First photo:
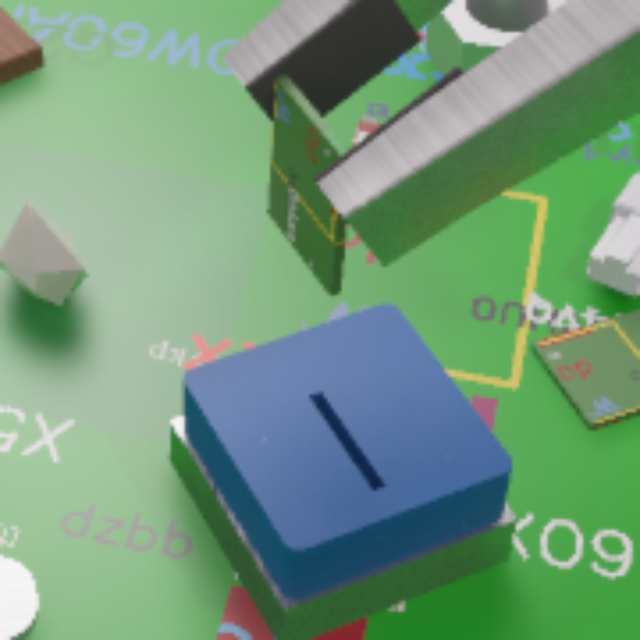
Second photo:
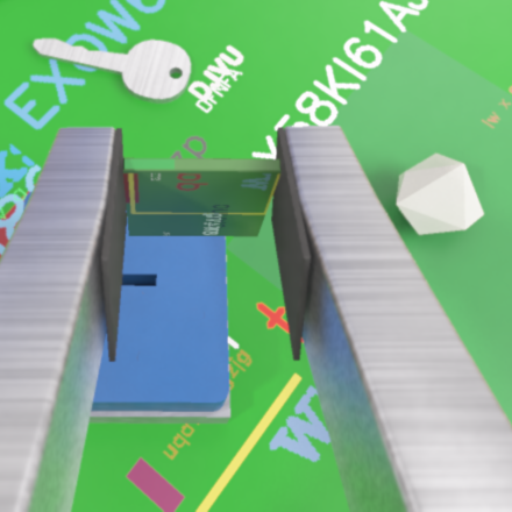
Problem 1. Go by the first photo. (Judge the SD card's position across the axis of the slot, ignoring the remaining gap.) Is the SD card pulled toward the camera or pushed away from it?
pushed
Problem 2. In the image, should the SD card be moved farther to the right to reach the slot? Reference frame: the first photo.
Yes
